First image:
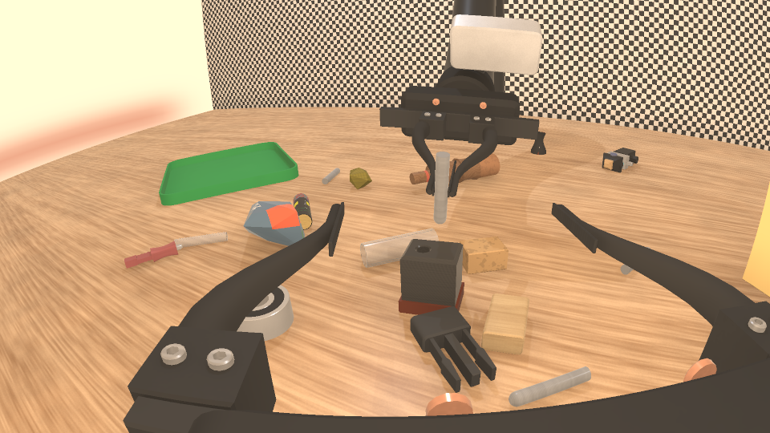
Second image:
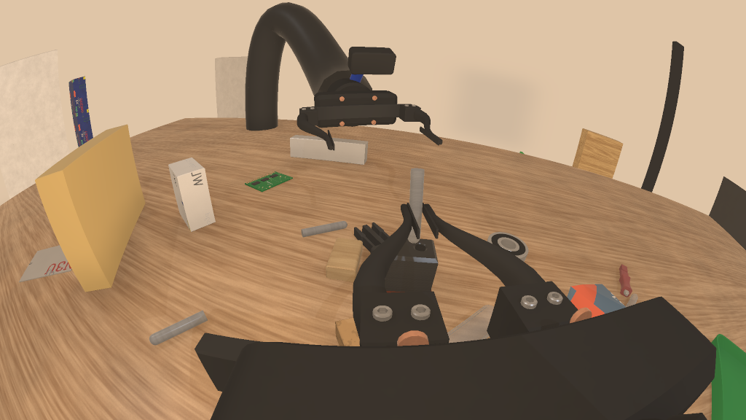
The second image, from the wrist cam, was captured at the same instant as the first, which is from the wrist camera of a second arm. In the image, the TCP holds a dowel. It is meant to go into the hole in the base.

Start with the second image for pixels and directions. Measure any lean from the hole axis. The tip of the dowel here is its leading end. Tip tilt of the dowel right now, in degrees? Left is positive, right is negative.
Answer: -6.0°
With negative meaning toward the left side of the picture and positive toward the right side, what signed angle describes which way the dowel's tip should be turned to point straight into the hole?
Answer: -6.0°
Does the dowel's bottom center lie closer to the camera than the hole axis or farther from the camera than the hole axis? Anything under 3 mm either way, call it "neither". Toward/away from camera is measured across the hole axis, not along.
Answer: closer
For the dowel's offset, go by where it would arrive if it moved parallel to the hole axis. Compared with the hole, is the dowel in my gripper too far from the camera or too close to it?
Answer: It's too close to the camera.
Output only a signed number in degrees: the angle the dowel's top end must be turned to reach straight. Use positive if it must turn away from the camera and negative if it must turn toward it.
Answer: -8.3
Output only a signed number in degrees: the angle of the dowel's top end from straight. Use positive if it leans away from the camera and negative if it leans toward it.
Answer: 8.3
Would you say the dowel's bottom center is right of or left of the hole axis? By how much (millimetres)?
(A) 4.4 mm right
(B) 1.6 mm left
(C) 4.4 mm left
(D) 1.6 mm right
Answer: C
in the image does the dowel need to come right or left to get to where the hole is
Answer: right
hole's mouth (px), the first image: (423, 248)
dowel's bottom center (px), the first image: (439, 223)
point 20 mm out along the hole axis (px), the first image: (422, 213)
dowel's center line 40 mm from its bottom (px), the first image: (442, 154)
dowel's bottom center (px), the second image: (413, 242)
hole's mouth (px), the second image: (420, 246)
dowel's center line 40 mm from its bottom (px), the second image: (417, 169)
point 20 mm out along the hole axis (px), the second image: (426, 218)
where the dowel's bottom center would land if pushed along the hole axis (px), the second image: (410, 257)
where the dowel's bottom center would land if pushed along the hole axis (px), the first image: (439, 240)
